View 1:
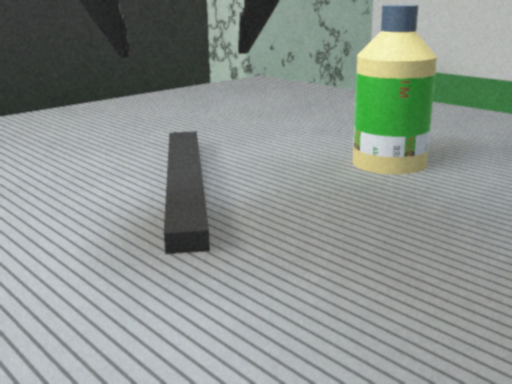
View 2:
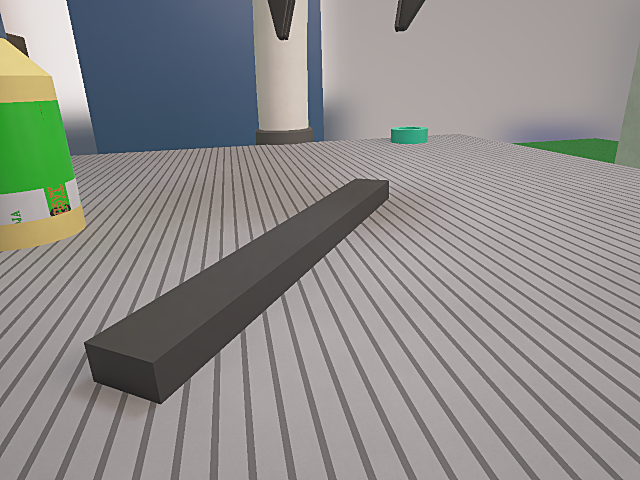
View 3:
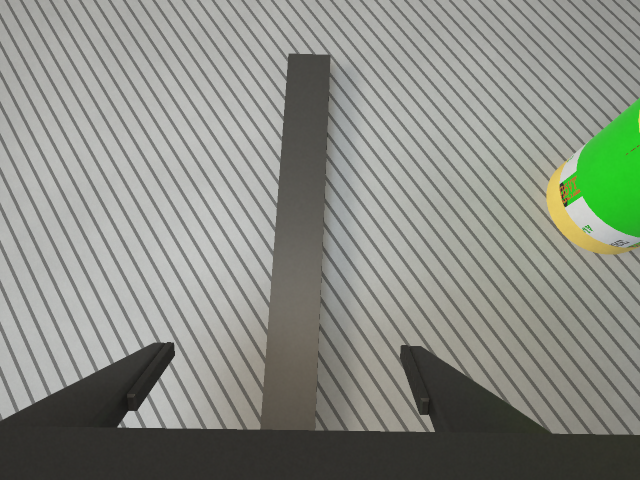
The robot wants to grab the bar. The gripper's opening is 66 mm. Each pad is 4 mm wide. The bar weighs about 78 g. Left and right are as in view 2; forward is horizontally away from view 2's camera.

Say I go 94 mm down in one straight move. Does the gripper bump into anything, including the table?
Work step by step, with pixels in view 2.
Path of the gripper's tip: (338, 34) to (340, 193)
Height above the table: 109 mm to 15 mm
Nothing is in the way.
Answer: No
